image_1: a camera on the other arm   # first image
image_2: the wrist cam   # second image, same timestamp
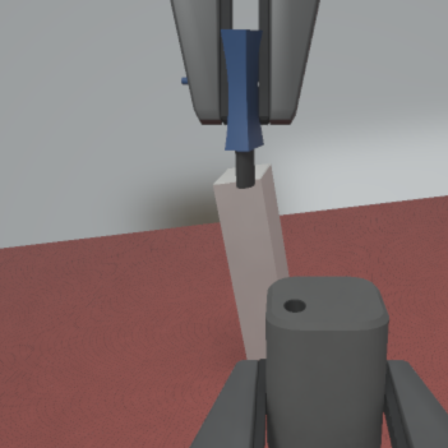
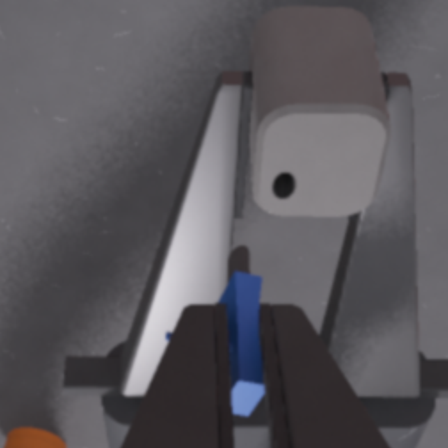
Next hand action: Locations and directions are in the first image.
Twist the held part 17° anticlockwise, as seen from its back end. Move the held part 9.4 mm to the right and 6.3 mm toward the viewer. Then slide it straight in.

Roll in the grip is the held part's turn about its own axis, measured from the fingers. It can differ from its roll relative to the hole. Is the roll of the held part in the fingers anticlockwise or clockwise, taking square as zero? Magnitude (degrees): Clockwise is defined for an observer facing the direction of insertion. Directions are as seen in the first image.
17° clockwise
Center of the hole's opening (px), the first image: (294, 305)
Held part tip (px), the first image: (245, 185)
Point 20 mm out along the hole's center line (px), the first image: (295, 206)
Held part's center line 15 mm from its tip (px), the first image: (243, 105)
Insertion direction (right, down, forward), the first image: [0.00, 0.93, 0.38]
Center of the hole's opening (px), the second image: (284, 185)
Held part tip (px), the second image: (238, 256)
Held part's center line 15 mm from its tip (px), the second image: (240, 328)
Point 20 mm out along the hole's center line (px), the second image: (290, 267)
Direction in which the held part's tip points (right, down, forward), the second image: [0.00, -0.76, 0.66]
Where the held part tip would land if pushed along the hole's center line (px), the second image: (234, 162)
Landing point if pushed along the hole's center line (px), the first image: (248, 295)

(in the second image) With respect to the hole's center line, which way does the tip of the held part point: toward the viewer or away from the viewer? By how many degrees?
0°
